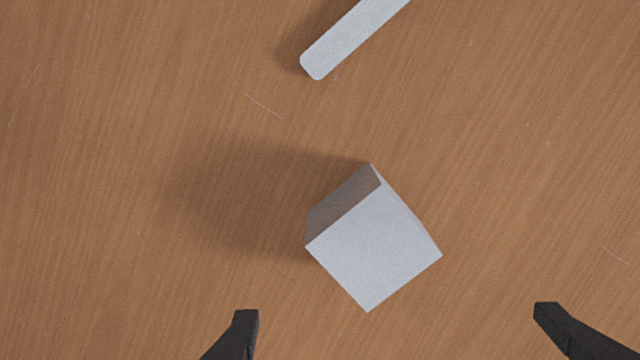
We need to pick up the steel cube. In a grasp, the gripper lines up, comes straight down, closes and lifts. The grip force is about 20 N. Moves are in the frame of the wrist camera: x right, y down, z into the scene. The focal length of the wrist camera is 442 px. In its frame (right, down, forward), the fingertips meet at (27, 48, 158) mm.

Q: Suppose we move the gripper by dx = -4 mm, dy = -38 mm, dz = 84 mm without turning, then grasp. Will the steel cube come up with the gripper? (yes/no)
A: no

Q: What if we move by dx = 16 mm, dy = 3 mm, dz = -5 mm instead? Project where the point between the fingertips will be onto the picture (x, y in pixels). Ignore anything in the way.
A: (443, 327)

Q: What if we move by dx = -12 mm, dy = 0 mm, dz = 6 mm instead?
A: (361, 308)

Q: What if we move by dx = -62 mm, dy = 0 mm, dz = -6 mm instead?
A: (218, 319)

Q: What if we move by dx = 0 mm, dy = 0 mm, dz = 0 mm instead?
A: (397, 313)

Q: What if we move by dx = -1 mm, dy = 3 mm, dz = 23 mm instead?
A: (385, 304)

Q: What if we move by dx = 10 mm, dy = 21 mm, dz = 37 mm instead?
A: (404, 334)

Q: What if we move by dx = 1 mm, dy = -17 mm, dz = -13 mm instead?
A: (407, 274)
